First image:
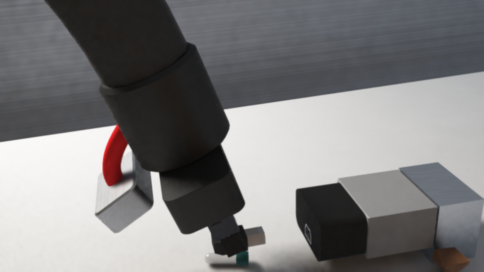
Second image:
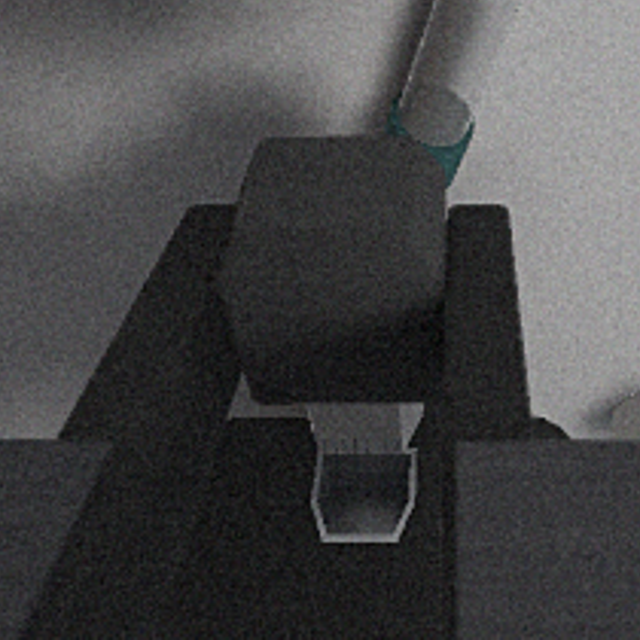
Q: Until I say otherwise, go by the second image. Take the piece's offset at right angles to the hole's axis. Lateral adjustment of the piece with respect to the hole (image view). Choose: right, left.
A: Left
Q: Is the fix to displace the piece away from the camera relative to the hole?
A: Yes
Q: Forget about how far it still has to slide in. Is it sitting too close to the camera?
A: Yes
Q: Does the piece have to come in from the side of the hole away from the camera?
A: No
